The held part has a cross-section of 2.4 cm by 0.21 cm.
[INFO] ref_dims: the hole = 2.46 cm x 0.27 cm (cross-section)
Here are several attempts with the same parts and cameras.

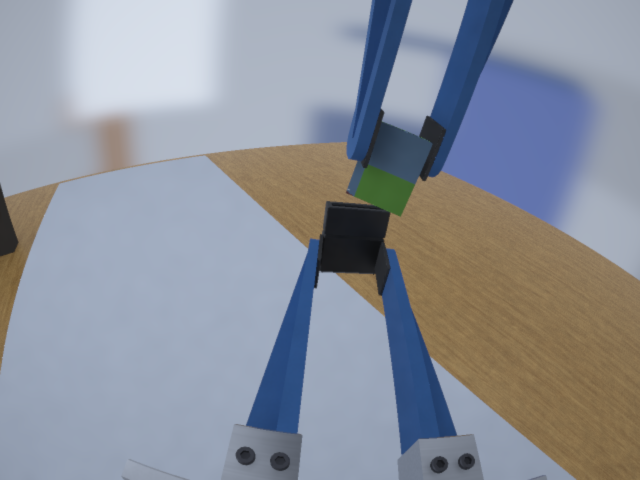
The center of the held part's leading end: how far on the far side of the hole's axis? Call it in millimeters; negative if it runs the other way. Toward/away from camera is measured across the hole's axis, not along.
-21.3

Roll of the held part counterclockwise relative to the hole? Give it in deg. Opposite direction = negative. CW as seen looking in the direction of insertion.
-23

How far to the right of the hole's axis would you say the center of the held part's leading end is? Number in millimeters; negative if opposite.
+6.3
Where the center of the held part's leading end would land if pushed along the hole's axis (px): (369, 225)
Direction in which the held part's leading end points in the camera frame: [-0.29, 0.82, 0.49]

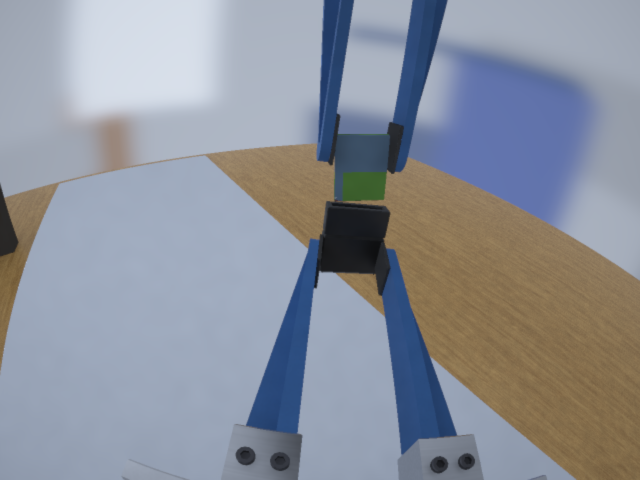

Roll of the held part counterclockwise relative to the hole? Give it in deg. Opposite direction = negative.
0

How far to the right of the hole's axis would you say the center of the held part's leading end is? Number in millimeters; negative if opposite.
-0.1
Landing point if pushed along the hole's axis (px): (358, 206)
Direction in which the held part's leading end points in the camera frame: [0.01, 0.83, 0.56]

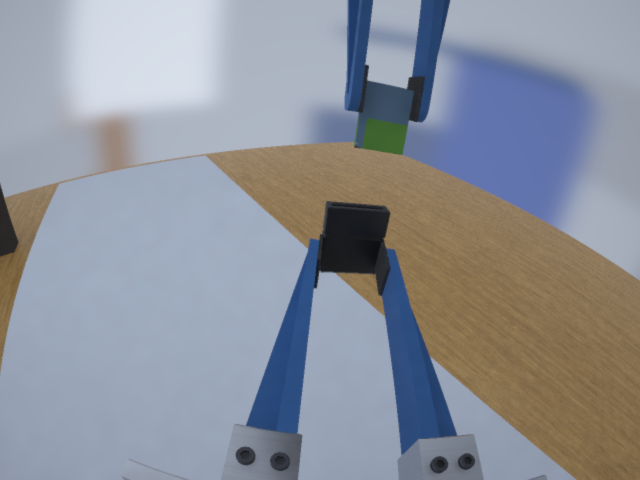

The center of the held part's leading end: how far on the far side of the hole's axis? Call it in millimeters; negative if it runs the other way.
+7.0

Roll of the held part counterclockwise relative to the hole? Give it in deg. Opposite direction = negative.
0

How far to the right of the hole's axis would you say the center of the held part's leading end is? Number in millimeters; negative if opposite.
+5.0
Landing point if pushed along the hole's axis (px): (369, 203)
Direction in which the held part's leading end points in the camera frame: [-0.13, 0.90, 0.42]

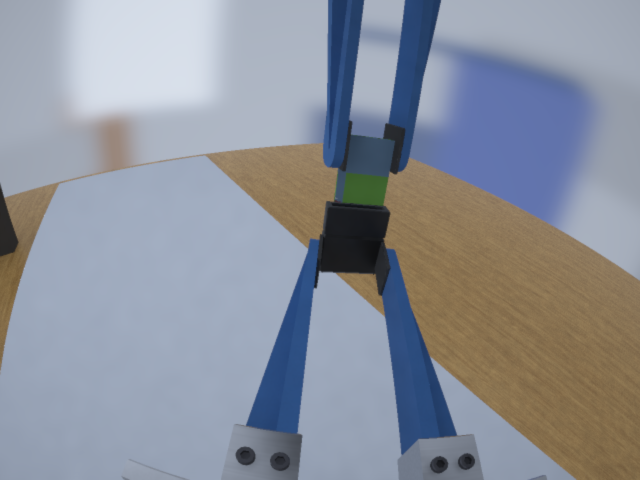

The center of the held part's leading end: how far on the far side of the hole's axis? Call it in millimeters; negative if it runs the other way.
-0.2

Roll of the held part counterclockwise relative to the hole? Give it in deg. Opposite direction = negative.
0

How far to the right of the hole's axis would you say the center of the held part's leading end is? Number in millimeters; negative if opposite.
-0.1
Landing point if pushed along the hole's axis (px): (358, 206)
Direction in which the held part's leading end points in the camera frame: [-0.10, 0.89, 0.45]

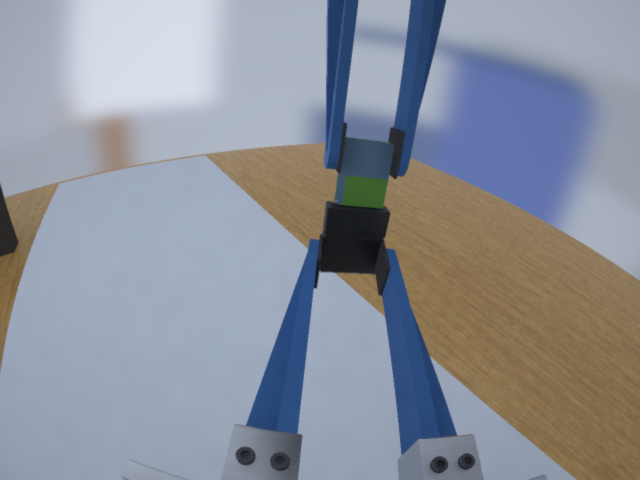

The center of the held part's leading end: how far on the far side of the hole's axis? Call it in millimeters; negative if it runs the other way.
0.0

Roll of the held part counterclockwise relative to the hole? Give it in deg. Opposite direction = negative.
0

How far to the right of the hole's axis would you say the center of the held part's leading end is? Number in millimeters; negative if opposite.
0.0
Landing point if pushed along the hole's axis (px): (358, 206)
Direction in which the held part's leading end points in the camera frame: [-0.11, 0.89, 0.45]

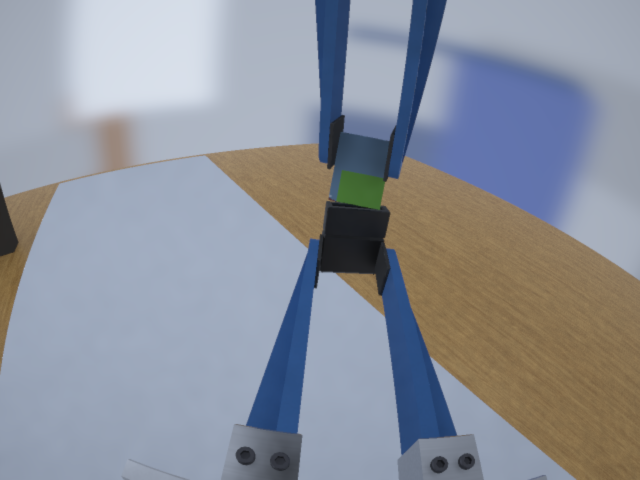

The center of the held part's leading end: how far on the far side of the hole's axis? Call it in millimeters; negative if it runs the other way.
-5.6

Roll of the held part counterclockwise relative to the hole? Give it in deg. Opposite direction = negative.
-13

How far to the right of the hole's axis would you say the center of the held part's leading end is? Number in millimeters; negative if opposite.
-2.2
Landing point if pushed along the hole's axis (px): (353, 209)
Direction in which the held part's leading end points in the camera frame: [-0.18, 0.97, 0.19]

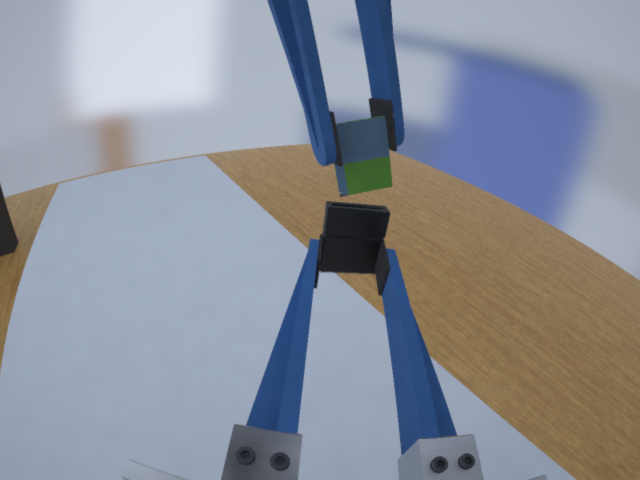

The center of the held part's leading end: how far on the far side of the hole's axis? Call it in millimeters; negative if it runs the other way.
-7.4

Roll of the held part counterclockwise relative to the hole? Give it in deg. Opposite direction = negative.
+1

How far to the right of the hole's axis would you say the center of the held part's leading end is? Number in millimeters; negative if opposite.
+2.4
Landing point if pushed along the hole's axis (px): (362, 212)
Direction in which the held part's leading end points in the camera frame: [0.18, 0.83, 0.53]

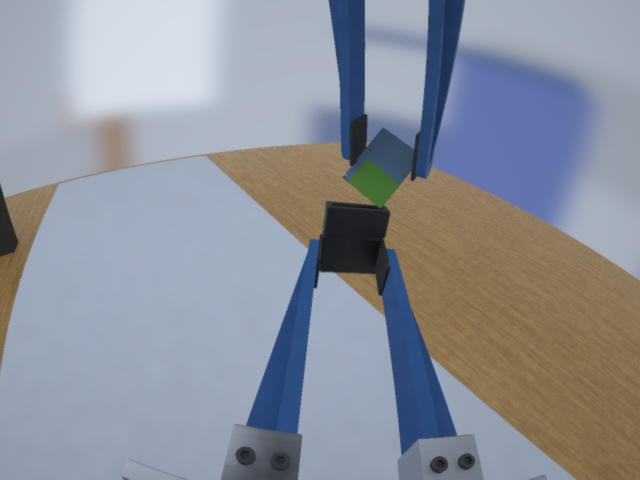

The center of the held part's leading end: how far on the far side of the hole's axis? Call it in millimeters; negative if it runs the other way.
+1.9

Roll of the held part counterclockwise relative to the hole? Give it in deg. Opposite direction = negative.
-35

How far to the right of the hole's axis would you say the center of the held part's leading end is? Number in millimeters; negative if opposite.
+0.2
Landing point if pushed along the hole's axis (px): (359, 205)
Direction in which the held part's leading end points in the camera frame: [-0.61, 0.76, 0.24]
